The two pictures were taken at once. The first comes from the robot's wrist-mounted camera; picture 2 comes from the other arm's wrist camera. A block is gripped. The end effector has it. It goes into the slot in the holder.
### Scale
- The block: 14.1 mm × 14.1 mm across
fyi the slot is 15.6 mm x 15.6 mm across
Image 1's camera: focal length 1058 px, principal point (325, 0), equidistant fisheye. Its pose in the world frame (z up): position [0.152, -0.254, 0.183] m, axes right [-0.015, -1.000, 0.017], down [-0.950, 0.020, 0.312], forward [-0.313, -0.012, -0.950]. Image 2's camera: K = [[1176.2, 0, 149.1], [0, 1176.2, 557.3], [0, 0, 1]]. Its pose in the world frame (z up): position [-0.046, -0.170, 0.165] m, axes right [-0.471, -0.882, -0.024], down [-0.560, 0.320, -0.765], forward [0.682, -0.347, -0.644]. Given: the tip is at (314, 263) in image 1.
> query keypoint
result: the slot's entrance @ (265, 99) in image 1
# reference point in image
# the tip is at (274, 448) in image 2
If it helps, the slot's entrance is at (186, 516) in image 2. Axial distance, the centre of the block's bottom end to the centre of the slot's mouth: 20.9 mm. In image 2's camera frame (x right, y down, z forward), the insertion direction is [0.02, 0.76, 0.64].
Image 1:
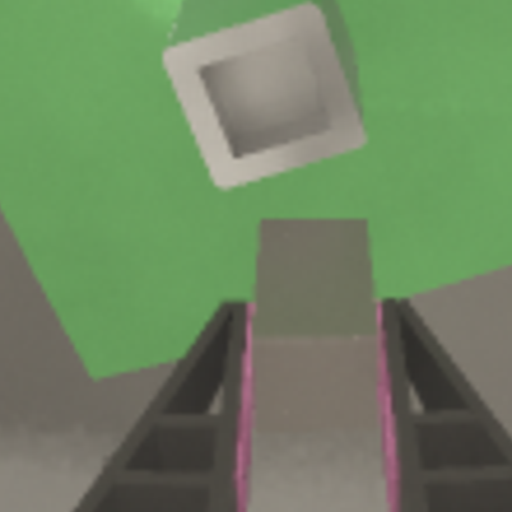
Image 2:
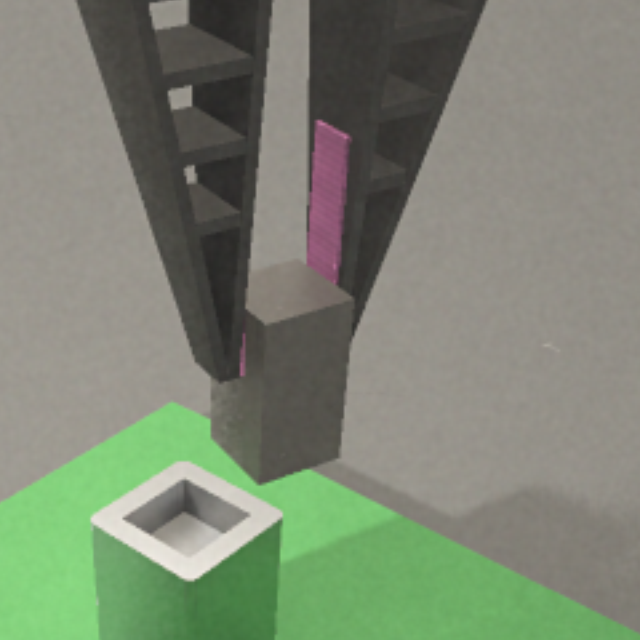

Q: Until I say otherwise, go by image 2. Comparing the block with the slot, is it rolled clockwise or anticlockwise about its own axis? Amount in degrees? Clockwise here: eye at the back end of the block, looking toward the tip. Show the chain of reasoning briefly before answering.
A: Across its tip, its midline runs from (233, 461) to (313, 435)
Matched to the slot, that would run from (243, 468) to (303, 428)
So it's rolled about 18° clockwise
Answer: 18 degrees clockwise
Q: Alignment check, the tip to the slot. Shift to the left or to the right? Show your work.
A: Tip at (274, 448), slot at (186, 516)
Gap along the axis ≈ 20.9 mm
Pushed straight in, it lands at (268, 554)
Its miss has a component of 82.7 px to the right
Scale that way ≈ 6.04 px/mm
Offset = 82.7 / 6.04 = 13.7 mm
Answer: left
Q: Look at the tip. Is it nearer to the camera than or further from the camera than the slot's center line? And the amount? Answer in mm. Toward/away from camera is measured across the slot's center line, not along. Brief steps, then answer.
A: Image 2: tip at (274, 448), slot at (186, 516)
Image 1: tip at (314, 263), slot at (265, 99)
Let g be the gap along the axis, d the offset away from image 2's camera, and s the offset to the right in image 2
s ≈ 13.7 mm
In image 2 it looks 10.3 mm out along the axis: 0.79 g + 0.62 d - 0.03 s = 10.3
In image 1 it looks 21.5 mm out along the axis: 0.4 g - 0.83 d + 0.39 s = 21.5
Solving: g = 20.9 mm, d = -9.4 mm
Answer: 9.4 mm nearer
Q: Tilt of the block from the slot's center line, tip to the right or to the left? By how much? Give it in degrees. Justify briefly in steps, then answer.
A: Tip at (274, 448)
20 mm back along its center line: (280, 330)
If it were straight, that would be at (280, 330)
The difference has a component of 0.0 px to the left
At about 7.18 px/mm, that's 0.0 / 7.18 = 0.0 mm
Its back end leans asin(0.0 / 20) = 0° that way
Answer: 0 degrees
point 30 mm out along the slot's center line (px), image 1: (256, 198)
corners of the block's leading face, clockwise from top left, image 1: (259, 219), (367, 217), (365, 305), (263, 306)
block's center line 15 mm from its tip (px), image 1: (315, 328)
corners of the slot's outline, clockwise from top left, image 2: (121, 518), (184, 478), (251, 514), (189, 558)
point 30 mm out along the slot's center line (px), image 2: (185, 362)
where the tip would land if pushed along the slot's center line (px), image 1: (313, 190)
